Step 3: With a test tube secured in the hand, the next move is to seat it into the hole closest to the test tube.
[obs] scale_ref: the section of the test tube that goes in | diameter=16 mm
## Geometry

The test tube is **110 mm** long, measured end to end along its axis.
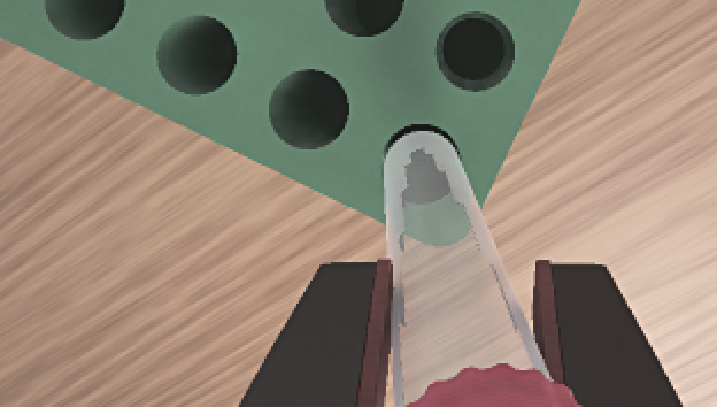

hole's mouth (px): (421, 163)
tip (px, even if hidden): (421, 167)
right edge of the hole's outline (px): (461, 163)
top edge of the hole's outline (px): (421, 123)
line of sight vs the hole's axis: 10°
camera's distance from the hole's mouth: 17.6 cm
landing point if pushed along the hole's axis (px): (423, 160)
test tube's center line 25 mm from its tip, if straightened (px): (413, 190)
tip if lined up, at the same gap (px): (418, 170)
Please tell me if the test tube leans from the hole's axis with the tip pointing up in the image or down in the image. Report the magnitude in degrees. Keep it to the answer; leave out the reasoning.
6° up
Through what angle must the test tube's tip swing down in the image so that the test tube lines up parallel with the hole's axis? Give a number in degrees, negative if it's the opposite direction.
6
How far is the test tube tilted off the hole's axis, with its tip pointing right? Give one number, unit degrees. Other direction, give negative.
-7
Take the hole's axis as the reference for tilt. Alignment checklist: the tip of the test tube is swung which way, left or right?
left
